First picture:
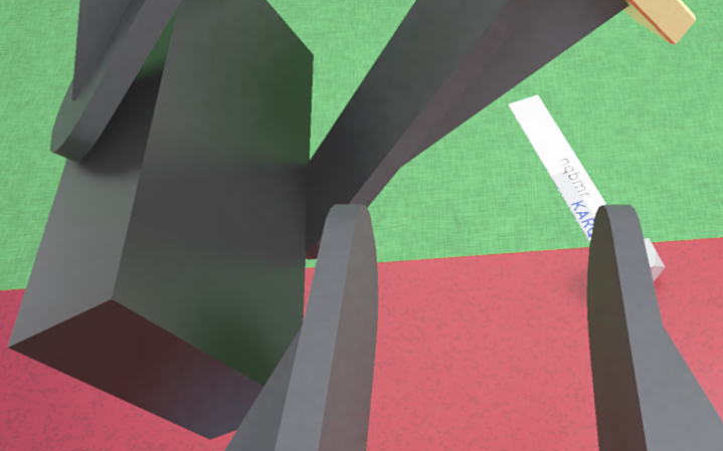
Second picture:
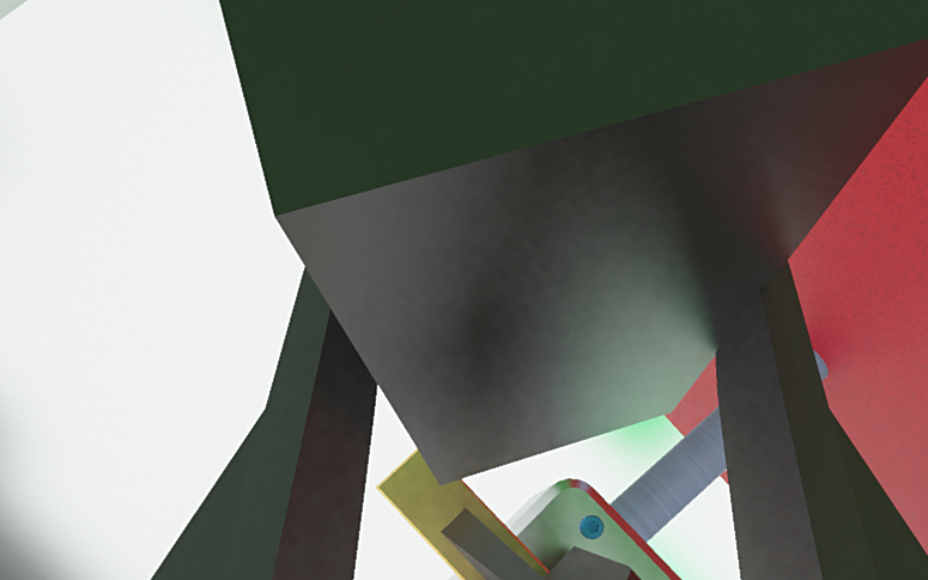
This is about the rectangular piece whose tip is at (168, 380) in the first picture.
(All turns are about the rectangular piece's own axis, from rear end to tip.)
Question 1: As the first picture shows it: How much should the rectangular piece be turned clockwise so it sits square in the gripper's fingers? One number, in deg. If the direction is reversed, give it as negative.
-18

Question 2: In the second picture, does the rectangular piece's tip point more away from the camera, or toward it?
Away
